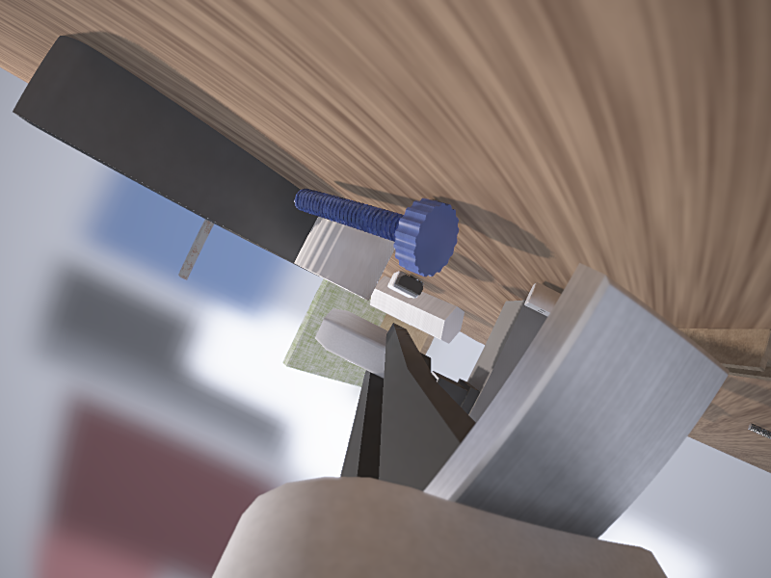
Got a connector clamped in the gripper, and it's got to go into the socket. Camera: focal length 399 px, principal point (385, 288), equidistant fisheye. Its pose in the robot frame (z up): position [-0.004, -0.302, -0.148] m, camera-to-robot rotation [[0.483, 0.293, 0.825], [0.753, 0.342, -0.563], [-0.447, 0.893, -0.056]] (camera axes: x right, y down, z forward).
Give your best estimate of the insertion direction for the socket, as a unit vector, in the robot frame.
[0.57, 0.82, 0.00]
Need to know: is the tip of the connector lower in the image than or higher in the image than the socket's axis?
higher
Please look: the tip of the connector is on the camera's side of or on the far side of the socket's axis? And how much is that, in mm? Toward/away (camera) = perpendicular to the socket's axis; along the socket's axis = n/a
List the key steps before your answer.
Leading end at (426, 373), socket at (430, 384)
Gap along the axis ≈ 6.7 mm
Pushed straight in, it lands at (441, 380)
Its miss has a component of 8.0 px towards the camera
Scale that way ≈ 0.5 px/mm
Offset = 8.0 / 0.5 = 16.0 mm
Final answer: 16.0 mm to the camera's side
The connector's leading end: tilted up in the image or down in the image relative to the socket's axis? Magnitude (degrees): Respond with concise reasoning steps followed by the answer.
Leading end at (426, 373)
30 mm back along its center line: (360, 341)
If it were straight, that would be at (360, 341)
The difference has a component of 0.0 px up in the image
At about 2.48 px/mm, that's 0.0 / 2.48 = 0.0 mm
Its tail end leans asin(0.0 / 30) = 0° that way
Final answer: 0 deg
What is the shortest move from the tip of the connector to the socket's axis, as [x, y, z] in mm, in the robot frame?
[12.8, -8.8, 5.1]
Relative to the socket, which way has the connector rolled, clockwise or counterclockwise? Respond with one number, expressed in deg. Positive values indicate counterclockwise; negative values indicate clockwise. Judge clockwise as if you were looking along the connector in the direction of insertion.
-16
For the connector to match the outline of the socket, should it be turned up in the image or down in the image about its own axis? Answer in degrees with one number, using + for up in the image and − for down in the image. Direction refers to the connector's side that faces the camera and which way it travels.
+16
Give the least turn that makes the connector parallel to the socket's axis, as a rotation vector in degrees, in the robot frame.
[0, 0, 0]
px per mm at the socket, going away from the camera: 0.5
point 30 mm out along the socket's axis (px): (370, 355)
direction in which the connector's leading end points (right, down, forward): [0.89, 0.45, 0.00]
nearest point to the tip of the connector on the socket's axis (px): (417, 378)
